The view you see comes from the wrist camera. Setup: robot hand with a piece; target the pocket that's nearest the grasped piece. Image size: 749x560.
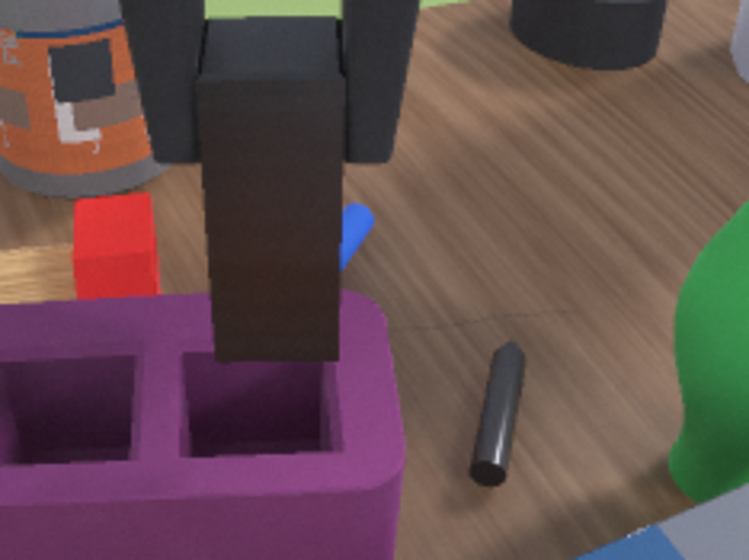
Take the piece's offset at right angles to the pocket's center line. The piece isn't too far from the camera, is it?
No, it isn't.
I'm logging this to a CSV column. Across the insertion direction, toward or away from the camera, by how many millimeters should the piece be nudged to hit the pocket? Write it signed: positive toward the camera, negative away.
-5
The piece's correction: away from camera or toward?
Away from the camera.
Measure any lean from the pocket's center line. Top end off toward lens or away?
away
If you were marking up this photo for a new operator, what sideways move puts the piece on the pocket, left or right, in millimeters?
Left, 3 mm
